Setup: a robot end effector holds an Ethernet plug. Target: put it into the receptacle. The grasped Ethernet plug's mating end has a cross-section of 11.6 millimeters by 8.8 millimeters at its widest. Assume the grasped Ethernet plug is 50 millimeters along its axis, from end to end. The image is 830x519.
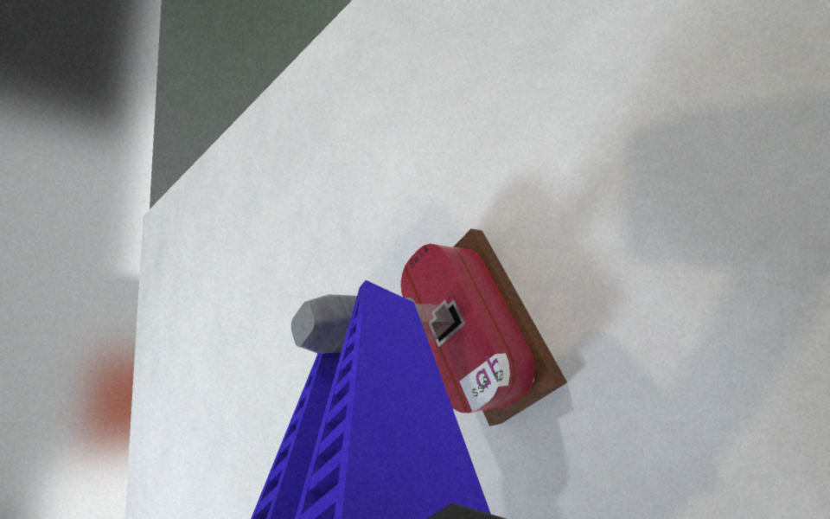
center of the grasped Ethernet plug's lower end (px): (440, 323)
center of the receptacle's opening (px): (446, 323)
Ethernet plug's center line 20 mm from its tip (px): (392, 323)
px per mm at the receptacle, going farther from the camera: 2.2
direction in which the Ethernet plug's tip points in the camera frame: [0.75, 0.09, 0.65]
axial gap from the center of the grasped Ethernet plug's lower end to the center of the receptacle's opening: 2.6 mm
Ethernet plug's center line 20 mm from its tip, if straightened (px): (392, 323)
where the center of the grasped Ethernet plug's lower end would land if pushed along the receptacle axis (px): (446, 323)
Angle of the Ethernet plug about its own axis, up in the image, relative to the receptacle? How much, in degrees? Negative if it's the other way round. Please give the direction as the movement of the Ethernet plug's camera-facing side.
2.4
